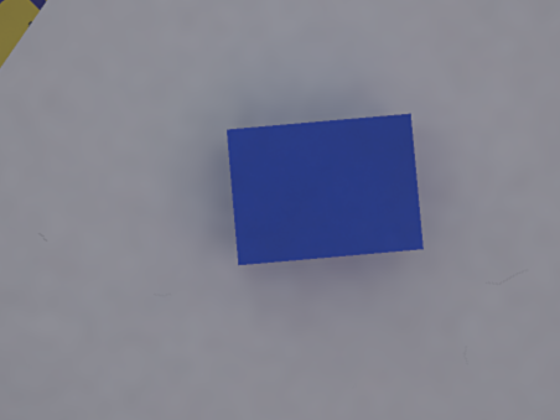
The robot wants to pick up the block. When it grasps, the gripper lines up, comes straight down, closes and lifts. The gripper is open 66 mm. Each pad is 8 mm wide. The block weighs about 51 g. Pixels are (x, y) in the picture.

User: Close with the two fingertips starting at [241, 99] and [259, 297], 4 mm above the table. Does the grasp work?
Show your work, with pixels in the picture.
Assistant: Way in: clear.
The fingers overlap it by 21 mm from their tips.
Width at the pads: 40 mm
Once gripped, the pads press on it head-on.
Weight: about 51 g
Center of mass: [320, 189], 23 mm horizontally from the middle of where it's gripped
The pads can hold that.
Answer: Yes
